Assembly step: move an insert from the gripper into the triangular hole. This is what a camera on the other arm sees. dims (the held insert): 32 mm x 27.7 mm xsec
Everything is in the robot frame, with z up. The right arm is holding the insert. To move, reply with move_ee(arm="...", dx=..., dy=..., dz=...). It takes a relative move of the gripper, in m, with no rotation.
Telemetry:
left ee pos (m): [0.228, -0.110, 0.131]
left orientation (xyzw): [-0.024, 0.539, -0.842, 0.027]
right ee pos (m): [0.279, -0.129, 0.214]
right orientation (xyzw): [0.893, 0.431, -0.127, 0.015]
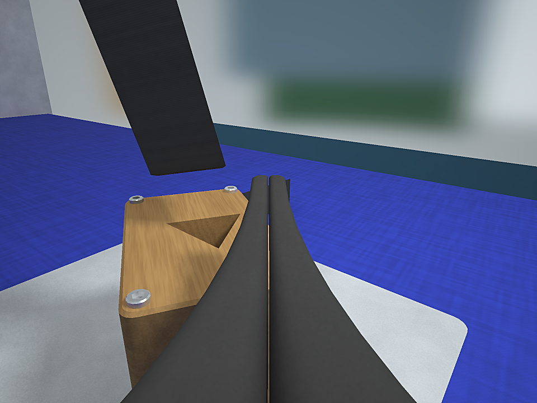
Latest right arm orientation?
[0.893, 0.431, -0.127, 0.015]
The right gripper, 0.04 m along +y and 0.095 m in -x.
move_ee(arm="right", dx=-0.095, dy=0.040, dz=0.000)
